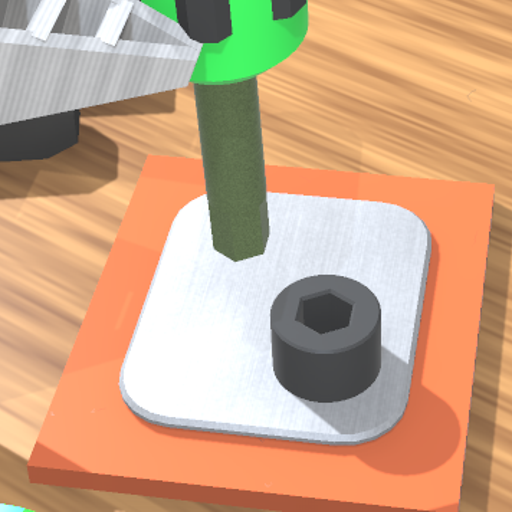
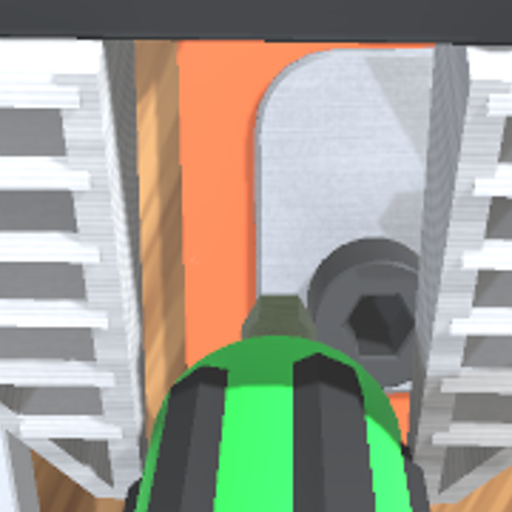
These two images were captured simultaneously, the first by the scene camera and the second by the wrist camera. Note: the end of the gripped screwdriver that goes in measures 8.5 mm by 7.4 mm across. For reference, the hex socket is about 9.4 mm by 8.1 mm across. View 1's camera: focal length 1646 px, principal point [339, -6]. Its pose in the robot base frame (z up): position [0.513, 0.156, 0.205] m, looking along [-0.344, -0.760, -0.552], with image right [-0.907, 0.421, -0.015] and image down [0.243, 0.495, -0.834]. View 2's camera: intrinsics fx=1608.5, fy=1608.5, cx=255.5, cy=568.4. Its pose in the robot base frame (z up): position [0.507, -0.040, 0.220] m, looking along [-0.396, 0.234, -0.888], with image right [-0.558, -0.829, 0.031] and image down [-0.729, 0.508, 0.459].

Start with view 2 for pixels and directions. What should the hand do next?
Swing the gripped screwdriver's back end 3° right, pivoting on its leading end. Move the gripped screwdriver 11.9 mm right and 12.4 mm away from the camera. Then slide it straight in.
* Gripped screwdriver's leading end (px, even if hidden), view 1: [242, 243]
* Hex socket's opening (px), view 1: [325, 311]
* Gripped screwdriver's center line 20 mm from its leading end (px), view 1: [231, 138]
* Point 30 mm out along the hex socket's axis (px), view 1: [321, 165]
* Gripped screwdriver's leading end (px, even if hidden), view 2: [278, 324]
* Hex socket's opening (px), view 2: [379, 327]
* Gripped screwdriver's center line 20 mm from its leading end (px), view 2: [277, 384]
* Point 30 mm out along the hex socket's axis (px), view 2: [404, 412]
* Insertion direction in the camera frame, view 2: [-0.03, -0.46, 0.89]
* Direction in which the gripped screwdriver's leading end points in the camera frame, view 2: [0.02, -0.44, 0.90]
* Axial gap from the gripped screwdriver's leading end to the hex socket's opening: 26.1 mm
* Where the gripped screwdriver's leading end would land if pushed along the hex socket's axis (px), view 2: [270, 259]
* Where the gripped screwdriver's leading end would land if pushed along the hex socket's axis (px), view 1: [250, 371]
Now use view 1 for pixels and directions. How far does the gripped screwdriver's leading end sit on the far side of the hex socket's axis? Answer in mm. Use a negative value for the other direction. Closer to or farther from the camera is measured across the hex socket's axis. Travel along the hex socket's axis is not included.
-12.1
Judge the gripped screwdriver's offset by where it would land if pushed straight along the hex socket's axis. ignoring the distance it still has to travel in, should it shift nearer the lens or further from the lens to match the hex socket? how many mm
further from the lens, 12.1 mm
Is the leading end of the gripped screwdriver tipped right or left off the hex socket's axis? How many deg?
2° right
